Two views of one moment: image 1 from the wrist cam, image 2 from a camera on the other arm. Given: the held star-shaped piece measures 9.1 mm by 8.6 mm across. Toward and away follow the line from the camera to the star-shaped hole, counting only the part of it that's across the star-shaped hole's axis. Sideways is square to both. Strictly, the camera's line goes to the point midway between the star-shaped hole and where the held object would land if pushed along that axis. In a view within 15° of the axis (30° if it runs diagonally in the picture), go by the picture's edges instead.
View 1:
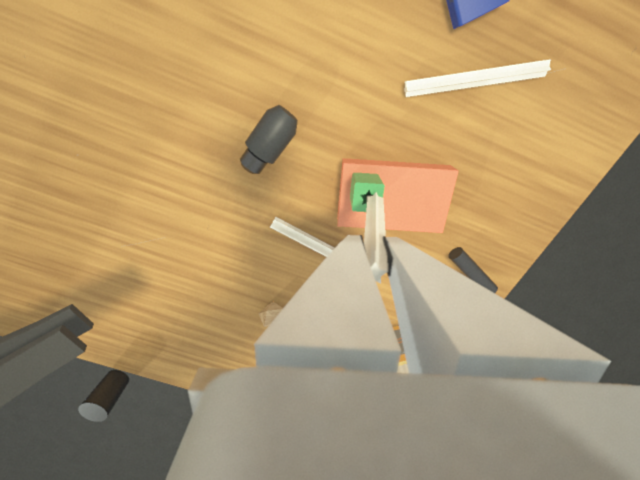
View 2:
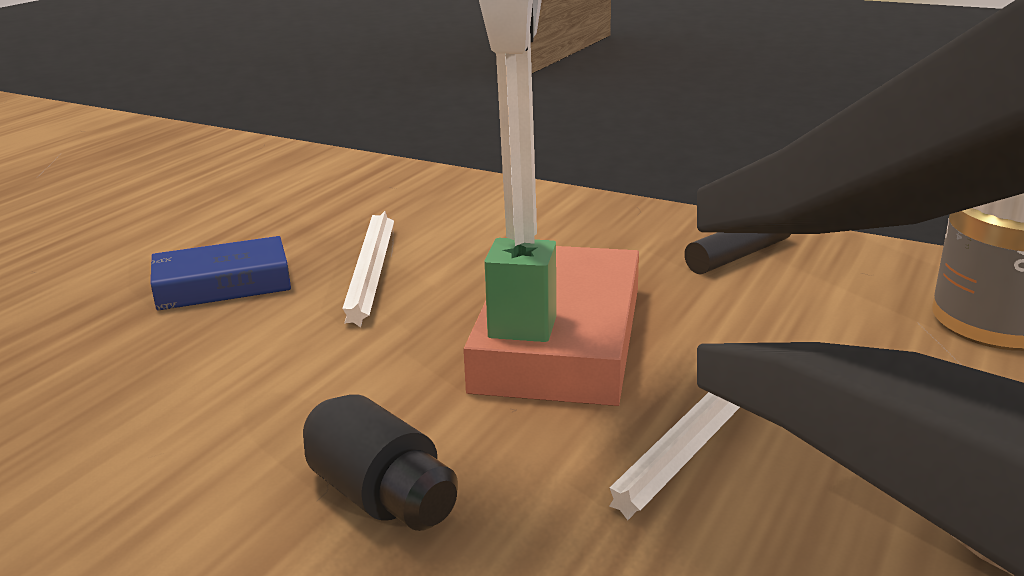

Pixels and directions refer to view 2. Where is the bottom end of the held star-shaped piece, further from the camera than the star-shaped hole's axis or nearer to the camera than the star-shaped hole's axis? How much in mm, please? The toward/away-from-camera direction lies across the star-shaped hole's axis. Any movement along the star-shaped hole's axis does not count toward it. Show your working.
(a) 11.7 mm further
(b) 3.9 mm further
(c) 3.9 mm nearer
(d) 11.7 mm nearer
View 2: leading end at (522, 238), star-shaped hole at (520, 251)
View 1: leading end at (375, 199), star-shaped hole at (368, 198)
Let g be the gap along the axis, d the offset away from view 2's camera, and s the offset to the right in view 2
s ≈ 0.6 mm
In view 2 it looks 3.8 mm out along the axis: 0.91 g + 0.41 d = 3.8
In view 1 it looks 3.6 mm across the axis (right is positive): 0.97 d - 0.24 s = 3.6
Solving: g = 2.4 mm, d = 3.9 mm
Final answer: b
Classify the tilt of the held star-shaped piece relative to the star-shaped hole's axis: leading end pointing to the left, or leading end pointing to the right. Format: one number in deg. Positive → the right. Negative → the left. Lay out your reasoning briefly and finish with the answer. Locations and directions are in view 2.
Leading end at (522, 238)
50 mm back along its center line: (515, 73)
If it were straight, that would be at (518, 65)
The difference has a component of 3.6 px to the left
At about 3.8 px/mm, that's 3.6 / 3.8 = 0.9 mm
Its tail end leans asin(0.9 / 50) = 1° that way, so its leading end points to the right
Final answer: 1
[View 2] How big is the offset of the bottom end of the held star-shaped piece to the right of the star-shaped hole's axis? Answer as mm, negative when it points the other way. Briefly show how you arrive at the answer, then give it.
Leading end at (522, 238), star-shaped hole at (520, 251)
Gap along the axis ≈ 2.4 mm
Pushed straight in, it lands at (522, 245)
Its miss has a component of 1.9 px to the right
Scale that way ≈ 3.47 px/mm
Offset = 1.9 / 3.47 = 0.5 mm
Final answer: 0.5
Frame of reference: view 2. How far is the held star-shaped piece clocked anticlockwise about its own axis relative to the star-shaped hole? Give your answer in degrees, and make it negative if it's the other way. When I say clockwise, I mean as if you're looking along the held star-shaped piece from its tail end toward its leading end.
1
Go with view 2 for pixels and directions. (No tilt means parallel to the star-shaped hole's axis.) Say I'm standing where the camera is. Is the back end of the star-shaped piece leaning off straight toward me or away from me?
Toward
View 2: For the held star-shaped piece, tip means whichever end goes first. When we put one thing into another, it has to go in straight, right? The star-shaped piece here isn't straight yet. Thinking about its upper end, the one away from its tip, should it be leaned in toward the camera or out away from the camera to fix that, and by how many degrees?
Out away from the camera, 8 degrees.
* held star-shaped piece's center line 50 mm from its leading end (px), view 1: (374, 235)
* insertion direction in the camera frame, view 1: [0.03, -0.43, 0.90]
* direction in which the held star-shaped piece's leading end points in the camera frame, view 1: [0.17, -0.42, 0.89]
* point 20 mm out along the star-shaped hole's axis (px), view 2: (519, 185)
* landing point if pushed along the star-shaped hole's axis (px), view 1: (374, 198)
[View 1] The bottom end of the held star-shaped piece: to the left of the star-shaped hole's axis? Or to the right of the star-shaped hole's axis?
right
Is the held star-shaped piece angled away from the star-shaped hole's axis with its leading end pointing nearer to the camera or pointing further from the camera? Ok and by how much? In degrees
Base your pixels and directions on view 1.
further, 3°
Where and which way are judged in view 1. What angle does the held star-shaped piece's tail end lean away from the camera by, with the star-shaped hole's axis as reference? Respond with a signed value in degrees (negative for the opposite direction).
-3
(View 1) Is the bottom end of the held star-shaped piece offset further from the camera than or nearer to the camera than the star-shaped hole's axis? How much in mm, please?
further, 1.6 mm
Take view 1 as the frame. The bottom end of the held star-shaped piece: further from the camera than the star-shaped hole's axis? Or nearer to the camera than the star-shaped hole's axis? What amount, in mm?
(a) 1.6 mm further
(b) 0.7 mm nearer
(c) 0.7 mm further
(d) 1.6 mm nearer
a
